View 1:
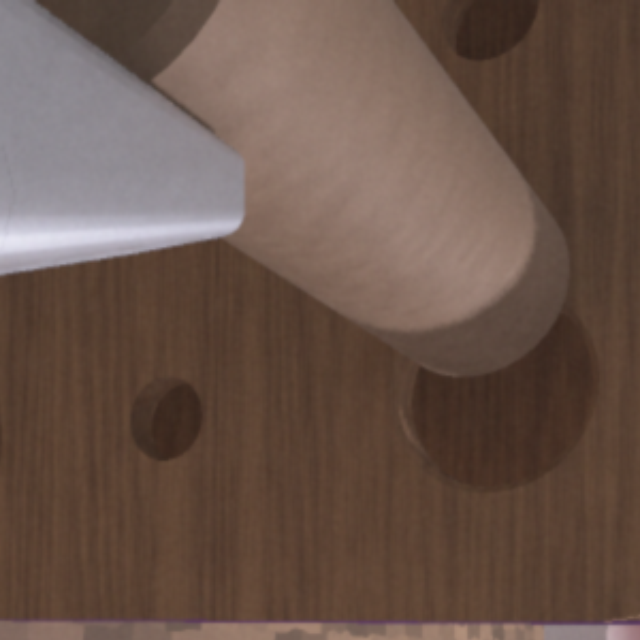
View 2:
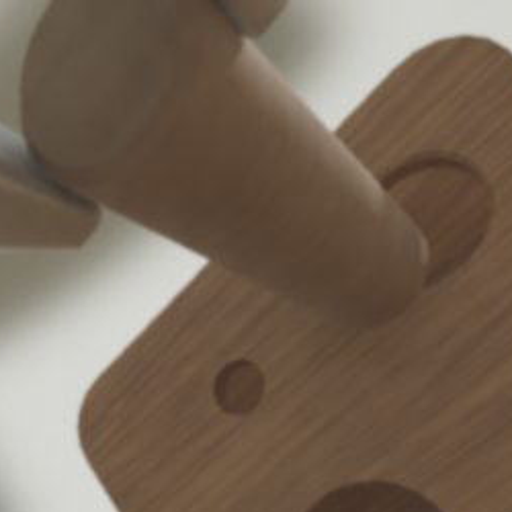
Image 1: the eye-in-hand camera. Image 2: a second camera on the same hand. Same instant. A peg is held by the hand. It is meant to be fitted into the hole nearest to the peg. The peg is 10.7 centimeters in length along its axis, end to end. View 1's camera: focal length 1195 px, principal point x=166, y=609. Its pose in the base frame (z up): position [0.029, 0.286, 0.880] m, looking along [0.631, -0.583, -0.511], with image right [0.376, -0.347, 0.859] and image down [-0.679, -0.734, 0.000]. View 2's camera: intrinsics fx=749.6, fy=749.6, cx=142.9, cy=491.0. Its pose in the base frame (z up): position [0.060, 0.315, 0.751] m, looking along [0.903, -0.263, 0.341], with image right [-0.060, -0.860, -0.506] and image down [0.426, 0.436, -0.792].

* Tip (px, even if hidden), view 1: x=476, y=286
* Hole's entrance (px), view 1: x=489, y=387
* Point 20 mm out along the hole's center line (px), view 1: x=449, y=365
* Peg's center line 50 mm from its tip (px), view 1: x=355, y=174
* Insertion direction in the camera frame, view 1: [0.51, 0.00, 0.86]
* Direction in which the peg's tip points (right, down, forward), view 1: [0.51, 0.03, 0.86]
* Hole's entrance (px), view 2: x=419, y=221
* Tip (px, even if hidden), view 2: x=368, y=272
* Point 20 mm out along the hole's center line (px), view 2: x=397, y=191
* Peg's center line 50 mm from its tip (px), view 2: x=283, y=207
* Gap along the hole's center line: 1.8 mm
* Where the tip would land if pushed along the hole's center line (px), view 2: x=370, y=274
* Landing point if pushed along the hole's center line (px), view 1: x=480, y=289
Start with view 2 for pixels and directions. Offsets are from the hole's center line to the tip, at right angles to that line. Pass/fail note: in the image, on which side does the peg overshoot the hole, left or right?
Left
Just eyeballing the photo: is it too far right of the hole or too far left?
It's too far left.
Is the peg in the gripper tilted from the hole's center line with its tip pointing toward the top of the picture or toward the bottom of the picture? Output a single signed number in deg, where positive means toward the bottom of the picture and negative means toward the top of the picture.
-1
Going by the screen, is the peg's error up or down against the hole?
The error is down on the screen.
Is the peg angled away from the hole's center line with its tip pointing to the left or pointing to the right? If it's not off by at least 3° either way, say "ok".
ok
